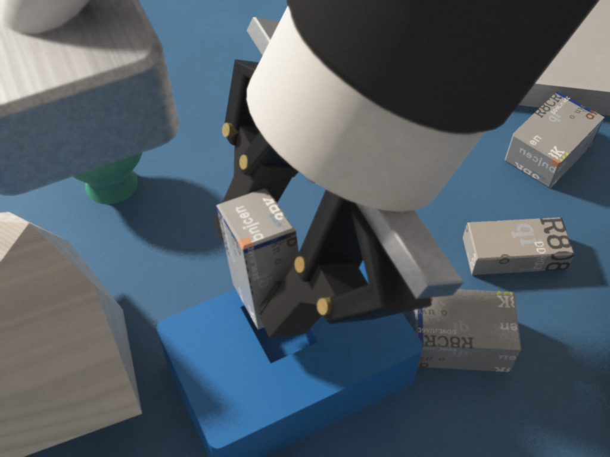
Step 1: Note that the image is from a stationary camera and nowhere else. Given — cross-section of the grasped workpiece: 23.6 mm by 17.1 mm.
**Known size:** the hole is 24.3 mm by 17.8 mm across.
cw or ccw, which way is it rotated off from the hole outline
cw
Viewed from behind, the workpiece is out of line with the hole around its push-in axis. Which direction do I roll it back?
Counterclockwise
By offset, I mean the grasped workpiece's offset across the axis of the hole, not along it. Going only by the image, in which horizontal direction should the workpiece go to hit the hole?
Rightward
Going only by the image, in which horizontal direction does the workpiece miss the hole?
Leftward
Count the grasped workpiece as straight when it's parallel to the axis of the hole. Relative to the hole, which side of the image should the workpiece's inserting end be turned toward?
Left
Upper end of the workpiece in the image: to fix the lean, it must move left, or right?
right
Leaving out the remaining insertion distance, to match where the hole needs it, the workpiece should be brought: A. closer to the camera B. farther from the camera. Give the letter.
A
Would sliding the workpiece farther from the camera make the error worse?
Yes
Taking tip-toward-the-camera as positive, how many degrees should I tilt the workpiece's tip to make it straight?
-13 degrees
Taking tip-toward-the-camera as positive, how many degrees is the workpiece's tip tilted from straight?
13 degrees
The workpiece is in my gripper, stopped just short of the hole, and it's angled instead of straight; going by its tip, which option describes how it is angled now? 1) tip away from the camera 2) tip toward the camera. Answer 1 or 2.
2
